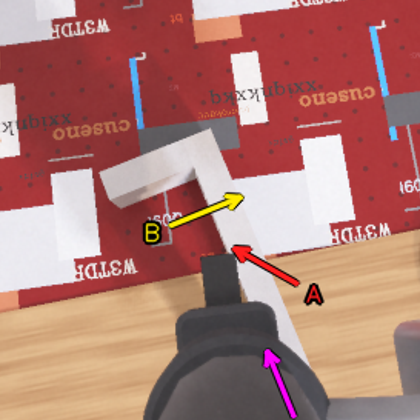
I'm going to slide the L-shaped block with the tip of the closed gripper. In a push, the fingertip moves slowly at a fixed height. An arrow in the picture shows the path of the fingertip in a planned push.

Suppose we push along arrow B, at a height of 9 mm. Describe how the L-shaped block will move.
It slides, and turns clockwise by about 15° (seen from above).
